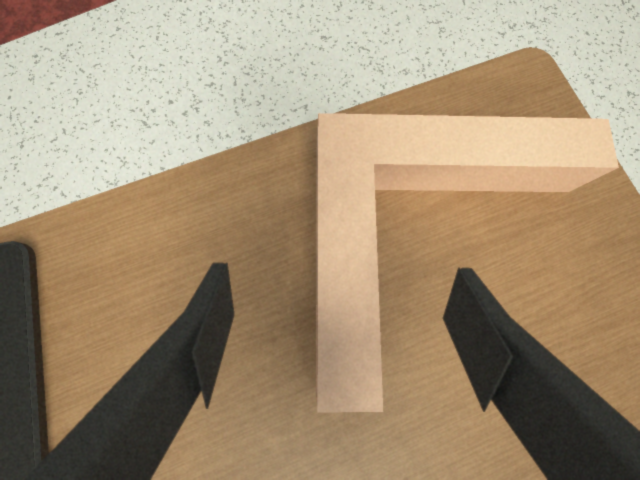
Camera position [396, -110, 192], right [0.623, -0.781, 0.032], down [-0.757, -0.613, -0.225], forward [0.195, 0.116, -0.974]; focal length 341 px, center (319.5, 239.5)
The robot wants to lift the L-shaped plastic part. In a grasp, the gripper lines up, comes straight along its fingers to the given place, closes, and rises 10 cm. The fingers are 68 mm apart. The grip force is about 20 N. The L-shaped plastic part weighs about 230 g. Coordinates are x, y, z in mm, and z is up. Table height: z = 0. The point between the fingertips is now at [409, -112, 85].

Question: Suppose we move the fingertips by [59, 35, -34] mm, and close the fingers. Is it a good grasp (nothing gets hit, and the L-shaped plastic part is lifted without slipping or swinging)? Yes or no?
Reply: No
